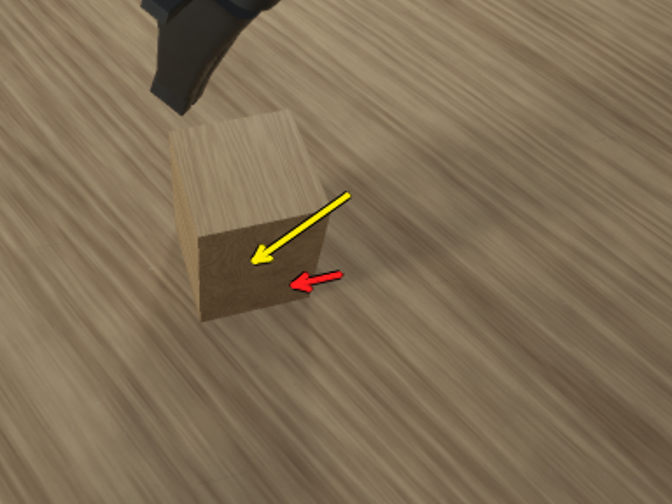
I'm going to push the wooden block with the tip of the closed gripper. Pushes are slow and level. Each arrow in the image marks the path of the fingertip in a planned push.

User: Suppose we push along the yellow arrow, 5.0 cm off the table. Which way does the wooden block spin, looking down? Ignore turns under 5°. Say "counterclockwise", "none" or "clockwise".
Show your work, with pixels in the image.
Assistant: The push goes from [347, 195] to [254, 260].
In the image, it goes mostly left.
The center of mass is at [243, 219].
The push's line passes below the center of mass.
Pushing left, below the center of mass, turns it clockwise.
Answer: clockwise
